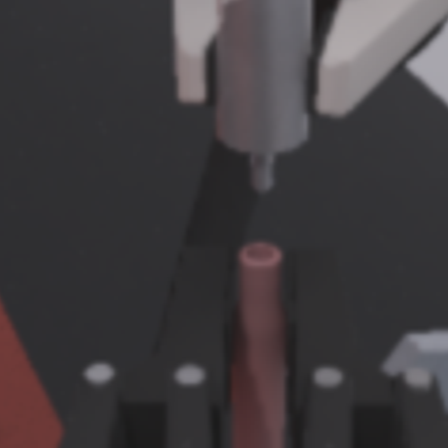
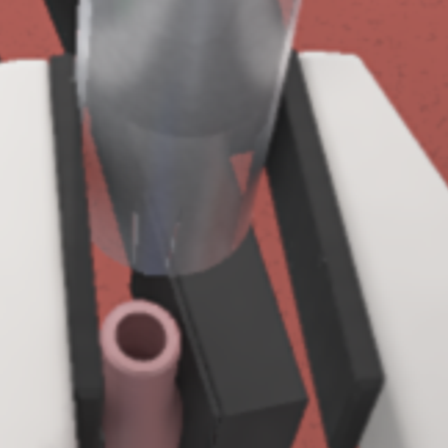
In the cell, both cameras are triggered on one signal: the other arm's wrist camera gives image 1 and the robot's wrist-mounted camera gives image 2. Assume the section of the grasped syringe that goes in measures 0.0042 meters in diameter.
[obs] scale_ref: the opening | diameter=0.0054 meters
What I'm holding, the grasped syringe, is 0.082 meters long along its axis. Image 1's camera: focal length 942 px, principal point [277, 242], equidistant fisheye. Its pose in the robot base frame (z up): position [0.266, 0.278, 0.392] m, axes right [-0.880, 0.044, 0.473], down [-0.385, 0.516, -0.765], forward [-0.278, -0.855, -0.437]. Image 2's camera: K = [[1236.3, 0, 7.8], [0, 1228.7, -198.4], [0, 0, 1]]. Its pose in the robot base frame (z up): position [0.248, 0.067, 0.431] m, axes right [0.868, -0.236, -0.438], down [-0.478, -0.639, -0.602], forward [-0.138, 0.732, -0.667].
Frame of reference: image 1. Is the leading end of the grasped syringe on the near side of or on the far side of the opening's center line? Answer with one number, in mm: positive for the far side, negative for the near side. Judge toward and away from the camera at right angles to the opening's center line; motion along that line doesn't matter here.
0
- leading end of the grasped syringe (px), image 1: [261, 187]
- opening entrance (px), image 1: [260, 253]
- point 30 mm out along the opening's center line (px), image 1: [262, 114]
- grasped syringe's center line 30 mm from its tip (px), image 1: [263, 36]
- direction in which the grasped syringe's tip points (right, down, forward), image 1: [-0.02, 0.84, 0.54]
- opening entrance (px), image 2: [140, 336]
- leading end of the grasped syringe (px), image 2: [151, 258]
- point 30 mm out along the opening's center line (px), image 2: [164, 165]
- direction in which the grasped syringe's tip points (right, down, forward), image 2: [0.00, 0.77, 0.64]
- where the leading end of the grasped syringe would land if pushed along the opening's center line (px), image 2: [140, 336]
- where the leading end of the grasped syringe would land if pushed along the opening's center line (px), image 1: [260, 253]
